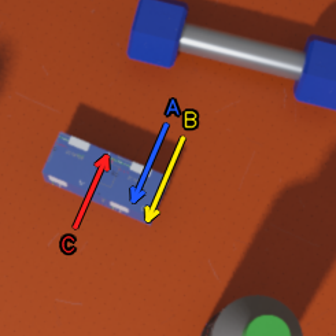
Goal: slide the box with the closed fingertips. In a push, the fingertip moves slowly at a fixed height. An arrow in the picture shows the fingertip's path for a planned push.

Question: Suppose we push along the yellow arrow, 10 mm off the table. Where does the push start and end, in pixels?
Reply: From (183, 138) to (147, 219)

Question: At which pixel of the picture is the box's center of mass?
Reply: (106, 179)

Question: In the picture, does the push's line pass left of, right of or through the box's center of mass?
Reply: Right of it

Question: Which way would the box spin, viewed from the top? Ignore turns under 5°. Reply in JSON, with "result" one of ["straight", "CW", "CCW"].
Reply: {"result": "CW"}
